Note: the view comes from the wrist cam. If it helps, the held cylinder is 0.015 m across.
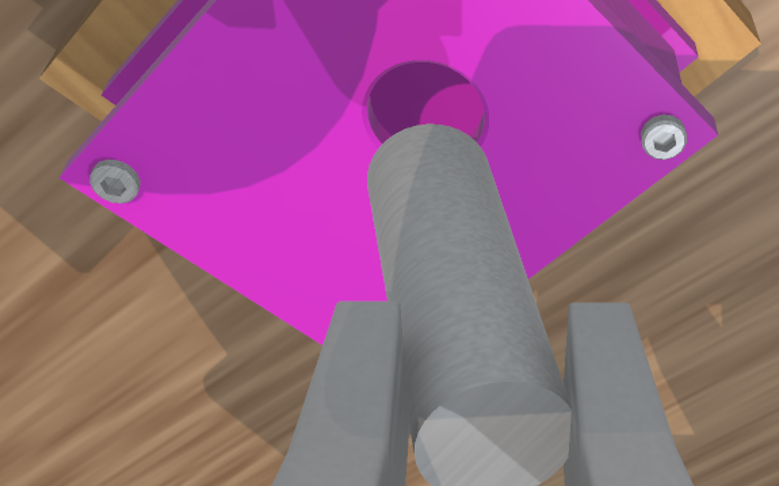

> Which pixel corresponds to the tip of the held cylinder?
(429, 179)
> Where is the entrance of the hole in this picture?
(426, 117)
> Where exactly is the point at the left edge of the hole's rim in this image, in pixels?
(367, 109)
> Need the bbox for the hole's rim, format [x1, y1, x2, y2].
[367, 64, 484, 166]
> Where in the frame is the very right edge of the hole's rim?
(484, 125)
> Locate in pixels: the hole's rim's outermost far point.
(421, 166)
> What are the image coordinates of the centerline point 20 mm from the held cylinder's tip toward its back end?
(453, 274)
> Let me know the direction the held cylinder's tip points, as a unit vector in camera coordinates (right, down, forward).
[-0.24, -0.65, 0.72]
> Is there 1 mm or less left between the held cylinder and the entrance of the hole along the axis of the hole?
No
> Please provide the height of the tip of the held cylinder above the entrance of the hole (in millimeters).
18.2
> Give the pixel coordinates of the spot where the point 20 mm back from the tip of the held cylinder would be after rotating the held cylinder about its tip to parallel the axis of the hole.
(420, 285)
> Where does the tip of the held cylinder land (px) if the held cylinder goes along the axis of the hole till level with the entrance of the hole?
(436, 101)
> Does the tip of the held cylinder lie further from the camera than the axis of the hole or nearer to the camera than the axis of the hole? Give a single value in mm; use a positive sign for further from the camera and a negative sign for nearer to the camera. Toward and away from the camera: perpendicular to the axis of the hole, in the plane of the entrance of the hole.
-2.7
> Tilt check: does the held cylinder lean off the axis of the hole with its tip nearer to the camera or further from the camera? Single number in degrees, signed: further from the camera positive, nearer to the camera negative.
5
